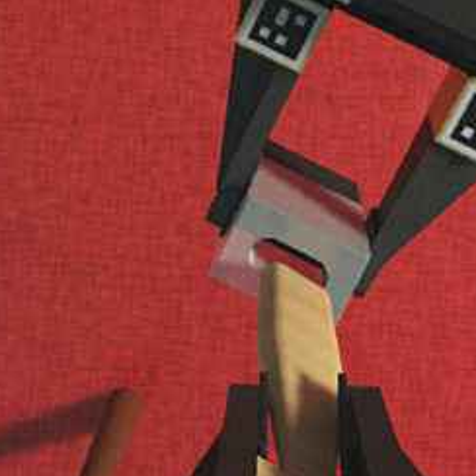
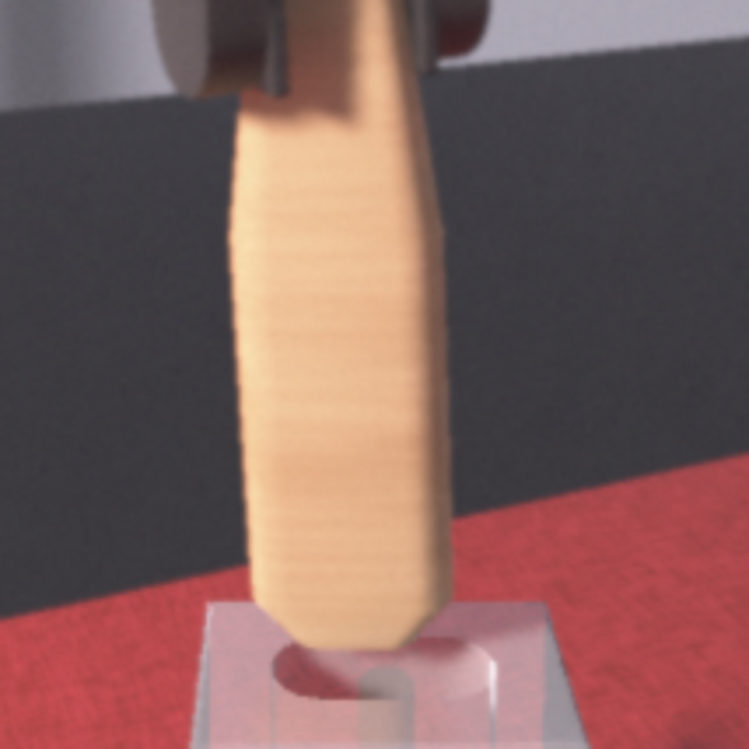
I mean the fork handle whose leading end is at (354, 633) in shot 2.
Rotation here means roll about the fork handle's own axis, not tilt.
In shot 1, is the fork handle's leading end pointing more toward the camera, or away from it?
Away

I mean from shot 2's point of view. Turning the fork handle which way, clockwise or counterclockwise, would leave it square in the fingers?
Counterclockwise
